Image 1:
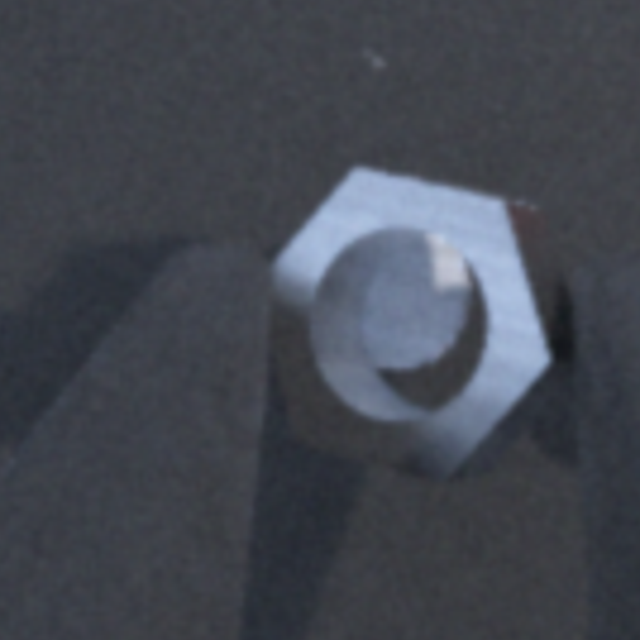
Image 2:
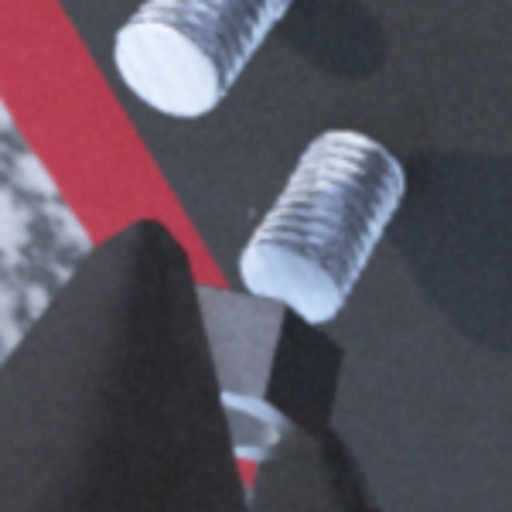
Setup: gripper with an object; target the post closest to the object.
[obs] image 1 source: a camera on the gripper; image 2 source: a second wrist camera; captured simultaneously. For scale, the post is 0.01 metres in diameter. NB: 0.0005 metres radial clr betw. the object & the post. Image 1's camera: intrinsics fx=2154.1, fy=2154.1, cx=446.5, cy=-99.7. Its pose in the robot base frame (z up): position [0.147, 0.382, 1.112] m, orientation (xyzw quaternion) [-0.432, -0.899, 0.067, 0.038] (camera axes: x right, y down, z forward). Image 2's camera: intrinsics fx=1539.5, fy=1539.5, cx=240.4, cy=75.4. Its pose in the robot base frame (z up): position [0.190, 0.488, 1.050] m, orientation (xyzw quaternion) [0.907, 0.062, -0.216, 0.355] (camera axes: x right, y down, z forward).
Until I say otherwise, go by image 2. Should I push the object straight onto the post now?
Not yet. Tilt the object's back end 15.8° left and 11.9° to the near side, pivoting on its leading end. Move the object 2.0 mm right and 2.9 mm to the far side. Then push it straight on.
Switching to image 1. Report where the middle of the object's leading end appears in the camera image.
(446, 322)
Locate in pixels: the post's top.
(395, 293)
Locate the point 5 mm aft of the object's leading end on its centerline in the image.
(418, 322)
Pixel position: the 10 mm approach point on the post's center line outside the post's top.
(393, 298)
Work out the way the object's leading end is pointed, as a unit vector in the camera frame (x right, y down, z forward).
[0.33, 0.18, 0.93]
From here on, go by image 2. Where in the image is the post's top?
(288, 285)
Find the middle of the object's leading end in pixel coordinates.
(237, 325)
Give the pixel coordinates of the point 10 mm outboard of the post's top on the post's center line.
(239, 369)
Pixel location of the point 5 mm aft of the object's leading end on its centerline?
(223, 381)
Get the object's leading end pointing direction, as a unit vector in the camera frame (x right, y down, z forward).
[0.23, -0.84, 0.49]
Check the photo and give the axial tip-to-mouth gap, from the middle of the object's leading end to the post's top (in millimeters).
8.3 mm
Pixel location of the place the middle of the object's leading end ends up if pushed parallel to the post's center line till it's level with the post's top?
(278, 257)
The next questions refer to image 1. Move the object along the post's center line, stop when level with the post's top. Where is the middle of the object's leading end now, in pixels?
(445, 316)
